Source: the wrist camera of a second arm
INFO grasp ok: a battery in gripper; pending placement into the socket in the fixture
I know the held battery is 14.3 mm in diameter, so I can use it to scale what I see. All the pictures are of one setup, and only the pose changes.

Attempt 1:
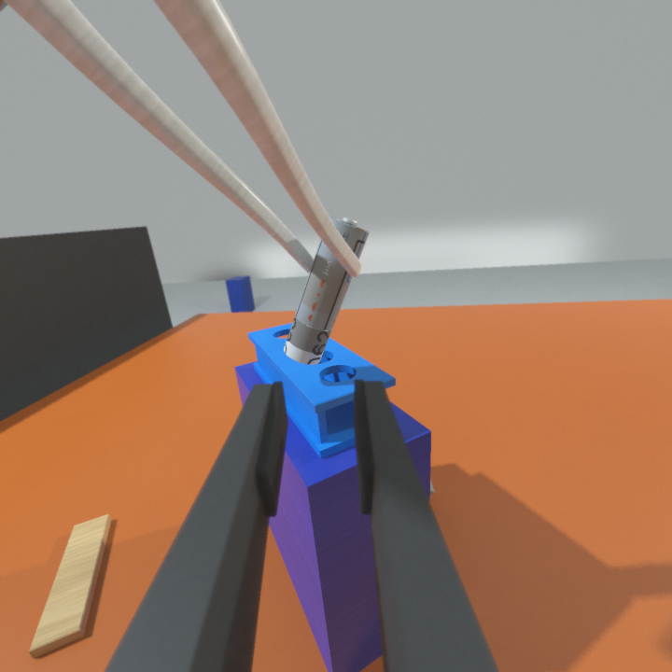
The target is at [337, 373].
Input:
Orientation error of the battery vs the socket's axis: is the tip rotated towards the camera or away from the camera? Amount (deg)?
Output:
3° away
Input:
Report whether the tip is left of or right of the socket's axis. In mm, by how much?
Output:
13.1 mm left
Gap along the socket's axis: 10.2 mm

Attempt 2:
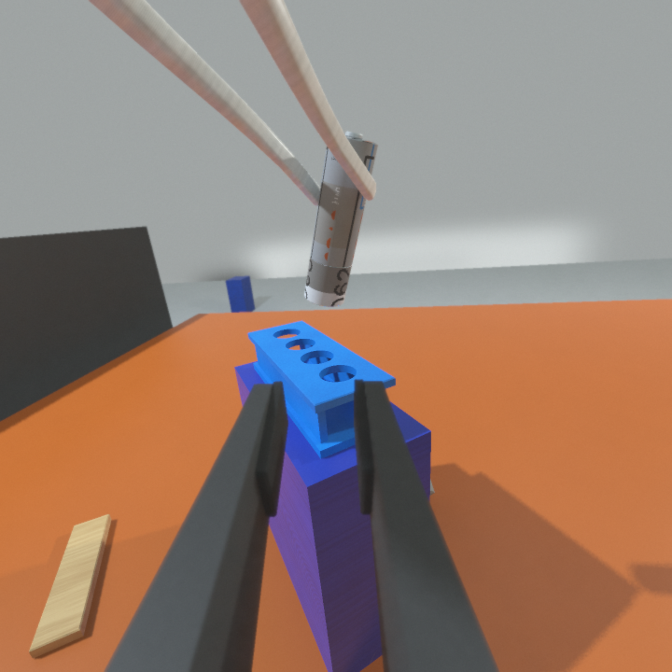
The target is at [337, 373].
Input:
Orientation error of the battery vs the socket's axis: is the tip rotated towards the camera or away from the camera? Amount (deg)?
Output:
11° away
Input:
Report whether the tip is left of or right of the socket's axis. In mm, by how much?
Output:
2.6 mm left
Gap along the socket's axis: 31.1 mm

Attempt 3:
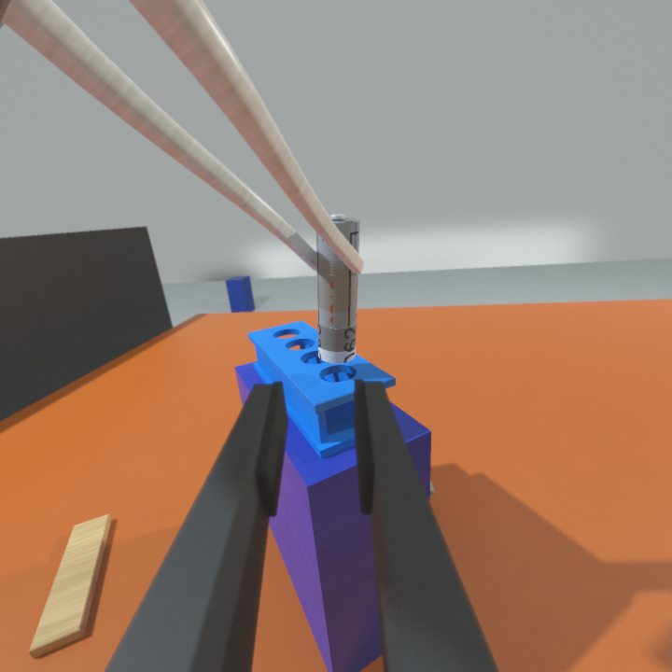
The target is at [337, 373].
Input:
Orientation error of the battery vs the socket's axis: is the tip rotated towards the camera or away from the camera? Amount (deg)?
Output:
4° away
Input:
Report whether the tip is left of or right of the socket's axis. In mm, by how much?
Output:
0.2 mm right
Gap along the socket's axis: 7.6 mm

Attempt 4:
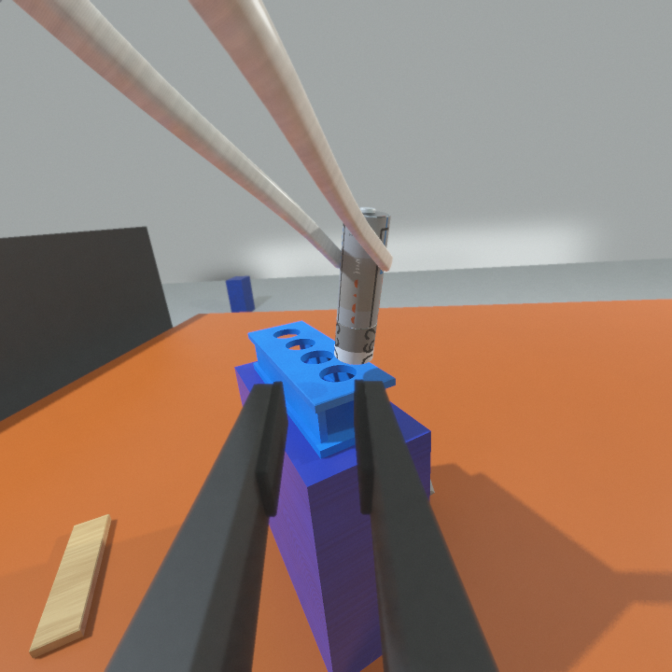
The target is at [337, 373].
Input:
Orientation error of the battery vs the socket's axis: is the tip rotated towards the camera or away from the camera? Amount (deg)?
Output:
7° away
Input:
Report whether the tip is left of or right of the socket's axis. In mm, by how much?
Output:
6.5 mm right
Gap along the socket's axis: 9.4 mm
